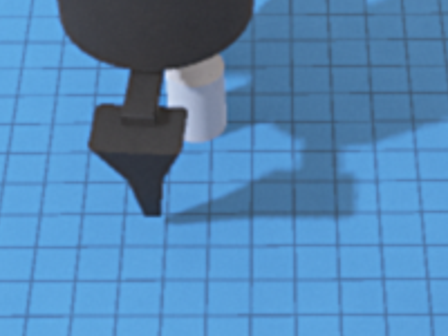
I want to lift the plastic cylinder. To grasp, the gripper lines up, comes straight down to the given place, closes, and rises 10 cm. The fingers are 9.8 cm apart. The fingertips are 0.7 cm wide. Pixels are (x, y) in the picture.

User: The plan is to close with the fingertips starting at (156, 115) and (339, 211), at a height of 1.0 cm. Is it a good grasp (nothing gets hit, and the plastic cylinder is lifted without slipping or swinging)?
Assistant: No.
